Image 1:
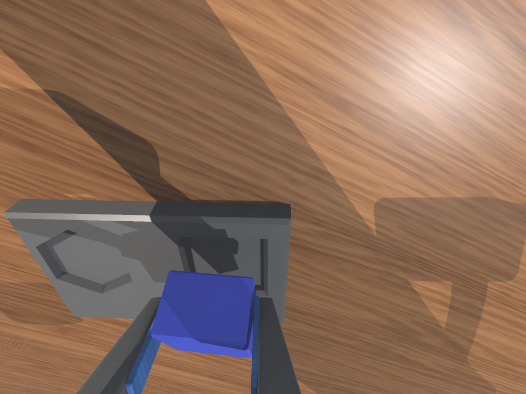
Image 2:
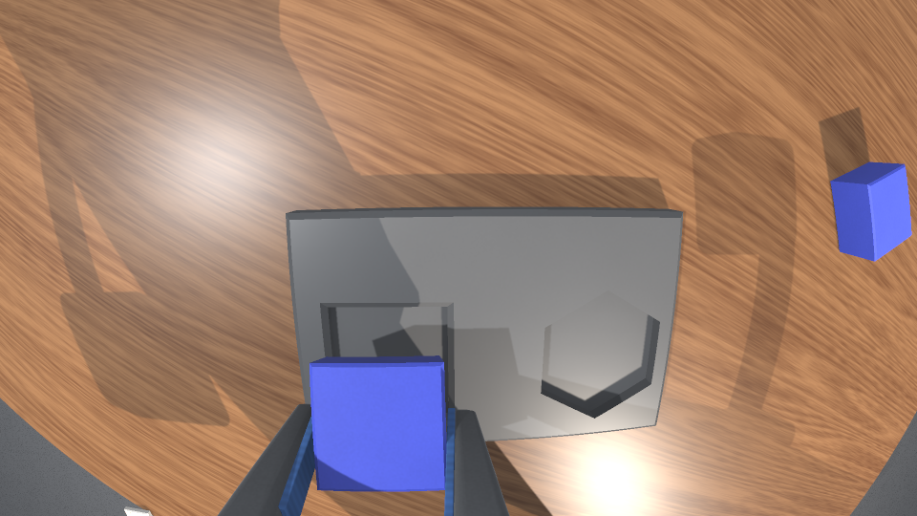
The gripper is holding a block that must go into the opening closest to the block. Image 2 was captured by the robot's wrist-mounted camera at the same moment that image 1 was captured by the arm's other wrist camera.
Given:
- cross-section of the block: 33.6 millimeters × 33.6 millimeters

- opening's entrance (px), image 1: (225, 268)
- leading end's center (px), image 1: (218, 286)
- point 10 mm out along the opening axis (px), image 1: (222, 285)
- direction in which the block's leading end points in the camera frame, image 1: [0.10, -0.81, 0.57]
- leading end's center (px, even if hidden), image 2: (384, 411)
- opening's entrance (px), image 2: (389, 365)
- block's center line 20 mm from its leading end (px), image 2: (379, 426)
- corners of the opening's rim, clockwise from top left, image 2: (326, 308), (447, 308), (449, 415), (337, 414)
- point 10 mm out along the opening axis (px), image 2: (385, 378)
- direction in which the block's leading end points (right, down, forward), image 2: [-0.10, 0.15, 0.98]
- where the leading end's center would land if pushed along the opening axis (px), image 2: (390, 386)
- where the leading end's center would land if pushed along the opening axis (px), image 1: (223, 257)
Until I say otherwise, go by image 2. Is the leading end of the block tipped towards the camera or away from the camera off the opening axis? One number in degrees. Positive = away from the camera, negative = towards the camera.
19.6
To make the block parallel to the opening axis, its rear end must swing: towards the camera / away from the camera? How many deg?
away, 19.6 degrees
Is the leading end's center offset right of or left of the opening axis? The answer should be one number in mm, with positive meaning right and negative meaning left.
2
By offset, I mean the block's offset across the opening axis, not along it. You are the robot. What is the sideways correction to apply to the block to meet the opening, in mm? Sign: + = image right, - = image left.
-2 mm
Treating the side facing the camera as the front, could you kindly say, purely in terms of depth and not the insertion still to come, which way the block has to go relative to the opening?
Toward the front
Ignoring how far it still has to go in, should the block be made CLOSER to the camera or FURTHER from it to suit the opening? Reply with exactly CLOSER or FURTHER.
CLOSER
